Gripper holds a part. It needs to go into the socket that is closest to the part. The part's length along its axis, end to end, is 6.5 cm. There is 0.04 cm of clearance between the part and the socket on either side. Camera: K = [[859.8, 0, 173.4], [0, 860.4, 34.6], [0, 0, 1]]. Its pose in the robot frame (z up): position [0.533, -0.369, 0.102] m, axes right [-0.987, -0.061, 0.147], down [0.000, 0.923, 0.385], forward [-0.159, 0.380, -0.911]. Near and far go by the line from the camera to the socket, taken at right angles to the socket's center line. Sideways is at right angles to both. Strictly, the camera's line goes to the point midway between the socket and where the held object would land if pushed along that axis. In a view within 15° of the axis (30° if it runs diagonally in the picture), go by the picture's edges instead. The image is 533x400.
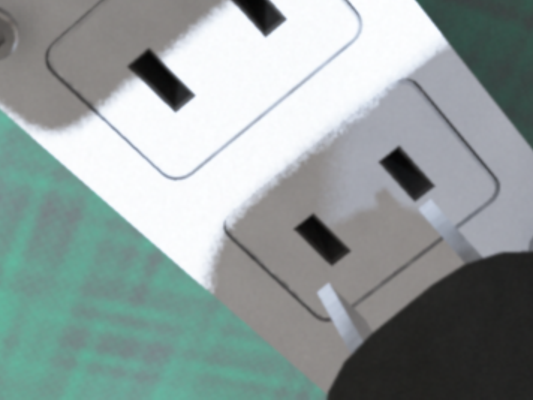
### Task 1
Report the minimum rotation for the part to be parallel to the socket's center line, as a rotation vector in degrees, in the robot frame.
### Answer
[-3, 2, 0]

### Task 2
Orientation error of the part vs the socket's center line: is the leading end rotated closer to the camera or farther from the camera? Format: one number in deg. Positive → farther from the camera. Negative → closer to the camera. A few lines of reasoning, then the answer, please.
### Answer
Leading end at (389, 262)
10 mm back along its center line: (437, 329)
If it were straight, that would be at (432, 334)
The difference has a component of 1.8 px closer to the camera
At about 8.36 px/mm, that's 1.8 / 8.36 = 0.2 mm
Its back end leans asin(0.2 / 10) = 1° that way, so its leading end points farther from the camera
Final answer: 1

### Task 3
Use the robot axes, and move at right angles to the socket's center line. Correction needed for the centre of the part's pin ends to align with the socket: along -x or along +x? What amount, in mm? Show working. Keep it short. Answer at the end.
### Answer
Move right ≈ 0.8 mm, along [-0.83, -0.56, 0.00]
Move farther from the camera ≈ 6.1 mm, along [-0.56, 0.83, 0.00]
x: 0.8 × -0.83 + 6.1 × -0.56 = -4.1 mm
Final answer: 4.1 mm -x

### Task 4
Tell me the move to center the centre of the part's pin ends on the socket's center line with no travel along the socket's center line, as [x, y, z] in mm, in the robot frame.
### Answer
[-4.1, 4.6, 0.0]

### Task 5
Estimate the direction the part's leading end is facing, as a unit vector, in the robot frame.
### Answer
[0.04, 0.05, -1.00]

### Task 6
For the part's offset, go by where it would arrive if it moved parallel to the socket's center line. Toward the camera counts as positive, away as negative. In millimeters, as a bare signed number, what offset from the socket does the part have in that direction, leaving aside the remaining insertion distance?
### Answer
6.1

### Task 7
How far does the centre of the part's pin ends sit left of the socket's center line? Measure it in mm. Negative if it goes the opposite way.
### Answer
0.8

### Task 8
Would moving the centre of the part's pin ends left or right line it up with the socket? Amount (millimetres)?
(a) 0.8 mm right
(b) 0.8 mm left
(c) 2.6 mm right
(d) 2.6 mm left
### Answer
a

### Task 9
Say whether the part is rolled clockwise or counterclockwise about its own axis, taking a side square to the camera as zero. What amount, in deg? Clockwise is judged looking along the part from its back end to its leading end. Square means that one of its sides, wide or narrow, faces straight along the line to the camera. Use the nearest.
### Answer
6° counterclockwise

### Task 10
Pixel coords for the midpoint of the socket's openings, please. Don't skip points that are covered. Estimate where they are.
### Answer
(364, 207)

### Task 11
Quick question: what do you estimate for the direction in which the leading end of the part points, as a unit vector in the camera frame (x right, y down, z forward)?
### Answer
[-0.19, -0.34, 0.92]

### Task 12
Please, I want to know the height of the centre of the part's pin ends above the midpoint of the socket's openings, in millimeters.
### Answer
16.1

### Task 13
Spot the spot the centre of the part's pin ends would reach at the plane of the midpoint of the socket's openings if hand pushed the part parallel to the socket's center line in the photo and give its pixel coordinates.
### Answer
(336, 174)

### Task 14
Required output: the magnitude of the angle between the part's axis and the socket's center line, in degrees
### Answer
4
